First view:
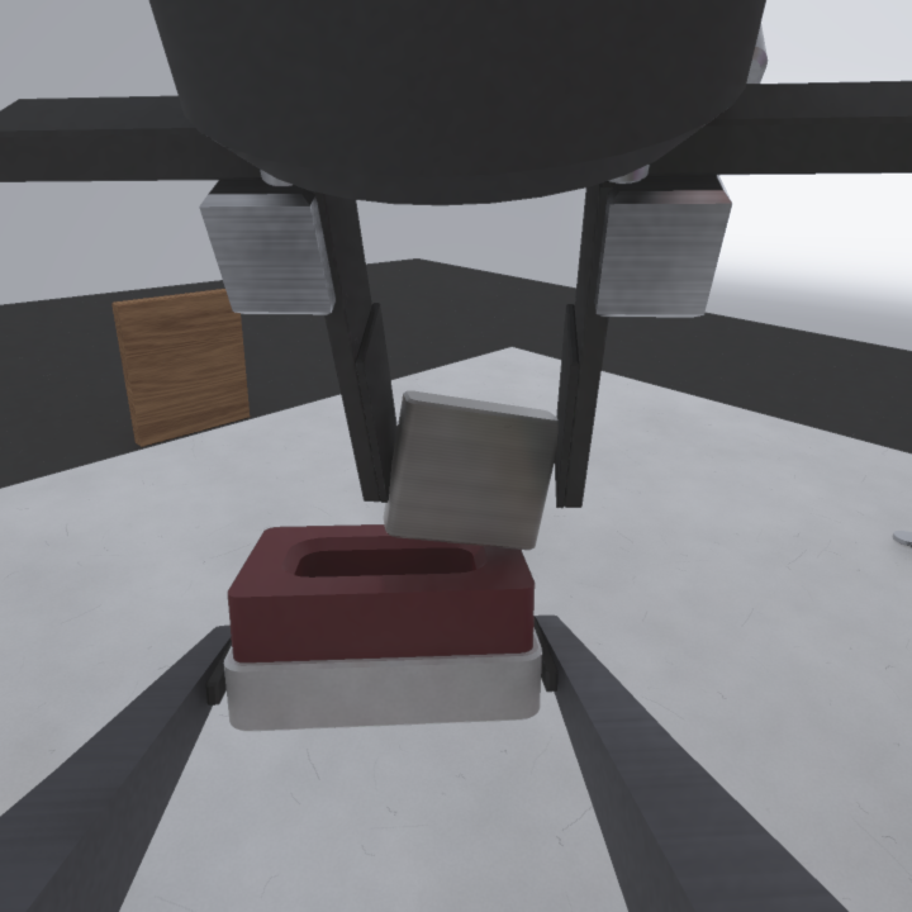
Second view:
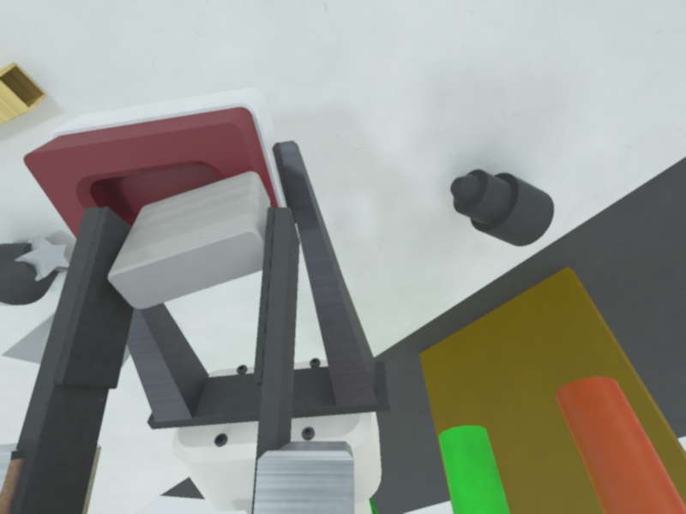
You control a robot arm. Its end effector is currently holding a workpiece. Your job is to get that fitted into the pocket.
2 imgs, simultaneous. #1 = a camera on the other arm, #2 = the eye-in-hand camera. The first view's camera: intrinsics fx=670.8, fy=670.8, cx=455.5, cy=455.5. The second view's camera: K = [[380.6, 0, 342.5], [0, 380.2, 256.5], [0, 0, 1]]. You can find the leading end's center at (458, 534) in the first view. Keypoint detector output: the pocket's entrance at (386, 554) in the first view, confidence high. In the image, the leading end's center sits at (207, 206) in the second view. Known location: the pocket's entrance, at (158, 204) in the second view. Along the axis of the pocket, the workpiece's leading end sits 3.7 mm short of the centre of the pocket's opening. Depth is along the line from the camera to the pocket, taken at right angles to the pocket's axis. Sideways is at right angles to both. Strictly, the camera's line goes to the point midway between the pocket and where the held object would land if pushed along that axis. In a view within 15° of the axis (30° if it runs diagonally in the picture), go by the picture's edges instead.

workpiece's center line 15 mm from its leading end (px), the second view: (199, 242)
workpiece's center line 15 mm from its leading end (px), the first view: (473, 456)
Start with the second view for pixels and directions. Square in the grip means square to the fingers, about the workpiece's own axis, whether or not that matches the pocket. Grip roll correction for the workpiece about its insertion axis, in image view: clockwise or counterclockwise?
clockwise
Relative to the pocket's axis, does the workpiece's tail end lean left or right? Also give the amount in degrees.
8 deg right
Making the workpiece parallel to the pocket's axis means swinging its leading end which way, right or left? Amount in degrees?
8 deg right
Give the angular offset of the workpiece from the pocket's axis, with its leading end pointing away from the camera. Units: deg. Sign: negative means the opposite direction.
+7
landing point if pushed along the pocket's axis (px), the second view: (211, 198)
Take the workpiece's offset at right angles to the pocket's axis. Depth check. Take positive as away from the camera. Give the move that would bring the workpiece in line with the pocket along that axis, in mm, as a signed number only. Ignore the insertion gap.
+10
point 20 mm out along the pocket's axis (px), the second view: (118, 253)
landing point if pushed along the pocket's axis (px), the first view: (458, 553)
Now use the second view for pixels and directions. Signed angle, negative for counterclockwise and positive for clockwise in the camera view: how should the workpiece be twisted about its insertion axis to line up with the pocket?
6°
